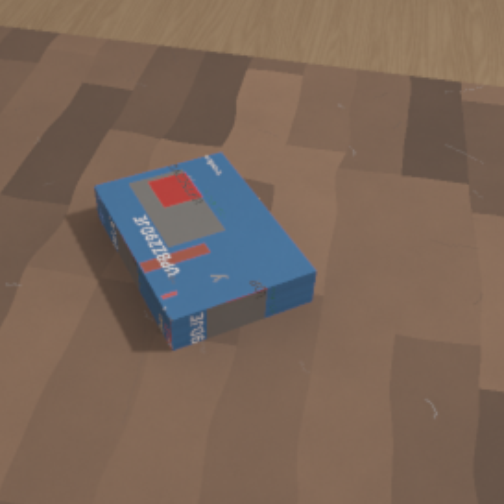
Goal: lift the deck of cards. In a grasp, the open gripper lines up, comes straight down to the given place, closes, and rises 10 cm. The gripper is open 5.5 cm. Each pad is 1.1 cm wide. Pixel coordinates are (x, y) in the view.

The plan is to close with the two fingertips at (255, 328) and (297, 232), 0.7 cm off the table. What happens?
It slips out as the fingers close.
